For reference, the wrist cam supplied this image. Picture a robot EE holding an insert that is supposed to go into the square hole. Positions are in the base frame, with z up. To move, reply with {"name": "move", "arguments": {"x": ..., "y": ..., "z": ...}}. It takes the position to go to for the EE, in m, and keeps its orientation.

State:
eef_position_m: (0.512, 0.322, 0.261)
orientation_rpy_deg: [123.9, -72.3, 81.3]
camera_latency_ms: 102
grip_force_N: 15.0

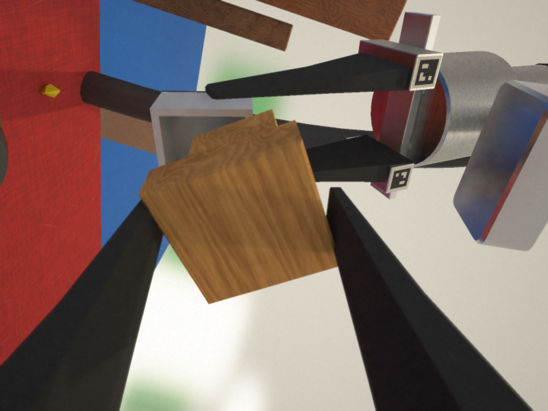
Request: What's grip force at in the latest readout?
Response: 15.0 N
